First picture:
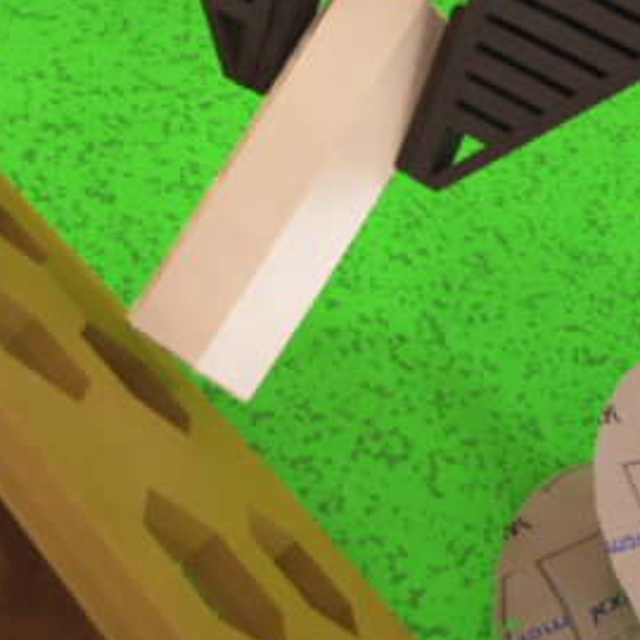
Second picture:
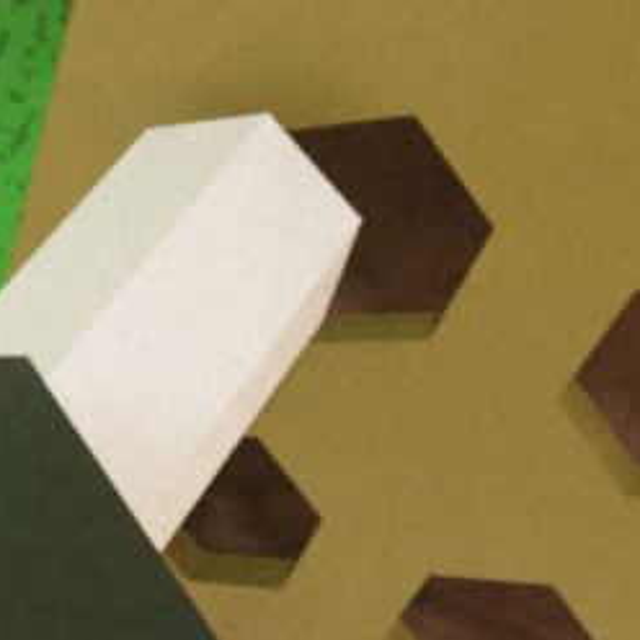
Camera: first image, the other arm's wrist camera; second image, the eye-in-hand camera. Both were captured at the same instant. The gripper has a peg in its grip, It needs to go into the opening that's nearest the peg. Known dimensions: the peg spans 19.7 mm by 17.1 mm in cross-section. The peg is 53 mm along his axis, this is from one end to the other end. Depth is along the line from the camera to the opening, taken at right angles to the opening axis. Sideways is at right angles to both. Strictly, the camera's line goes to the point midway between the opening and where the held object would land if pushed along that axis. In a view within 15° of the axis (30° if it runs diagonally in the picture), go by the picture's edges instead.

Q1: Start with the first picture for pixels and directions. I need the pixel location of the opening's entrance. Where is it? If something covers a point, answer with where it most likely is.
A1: (137, 377)
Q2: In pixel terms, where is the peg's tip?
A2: (182, 360)
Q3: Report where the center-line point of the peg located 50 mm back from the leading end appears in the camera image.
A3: (391, 28)
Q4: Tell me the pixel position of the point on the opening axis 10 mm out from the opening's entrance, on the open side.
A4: (196, 316)
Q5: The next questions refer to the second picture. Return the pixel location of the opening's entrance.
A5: (354, 238)
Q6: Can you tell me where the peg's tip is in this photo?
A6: (239, 223)
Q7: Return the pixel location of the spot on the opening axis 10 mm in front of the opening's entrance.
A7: (311, 297)
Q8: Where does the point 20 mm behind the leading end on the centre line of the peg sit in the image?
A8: (107, 390)
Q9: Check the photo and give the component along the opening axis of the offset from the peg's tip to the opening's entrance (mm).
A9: 4.0 mm
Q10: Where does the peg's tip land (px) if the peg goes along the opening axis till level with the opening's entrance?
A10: (258, 202)
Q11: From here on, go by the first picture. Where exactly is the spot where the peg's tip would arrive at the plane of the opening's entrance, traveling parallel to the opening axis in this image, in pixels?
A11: (160, 384)
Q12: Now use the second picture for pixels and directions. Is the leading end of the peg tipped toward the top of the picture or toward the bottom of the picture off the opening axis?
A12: Up
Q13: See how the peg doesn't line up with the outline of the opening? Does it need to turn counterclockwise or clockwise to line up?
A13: clockwise
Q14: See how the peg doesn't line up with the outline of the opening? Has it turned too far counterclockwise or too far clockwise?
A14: counterclockwise
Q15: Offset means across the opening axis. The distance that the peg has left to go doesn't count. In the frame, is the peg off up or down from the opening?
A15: up
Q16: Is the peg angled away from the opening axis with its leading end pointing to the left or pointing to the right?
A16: Right
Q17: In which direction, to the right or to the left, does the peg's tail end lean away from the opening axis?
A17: Left
